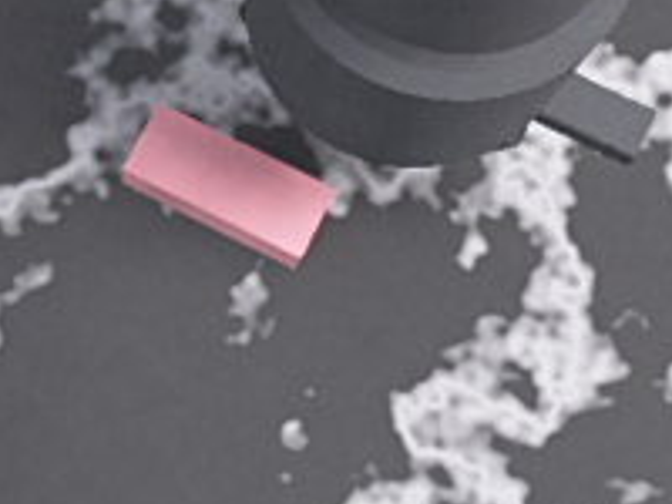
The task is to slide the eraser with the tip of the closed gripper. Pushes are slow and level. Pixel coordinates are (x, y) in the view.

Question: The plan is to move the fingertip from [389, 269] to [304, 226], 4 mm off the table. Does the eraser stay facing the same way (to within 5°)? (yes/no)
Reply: yes

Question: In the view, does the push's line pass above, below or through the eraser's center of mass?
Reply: Through it

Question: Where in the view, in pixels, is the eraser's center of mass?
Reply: [227, 186]

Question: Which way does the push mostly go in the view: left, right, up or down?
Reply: left
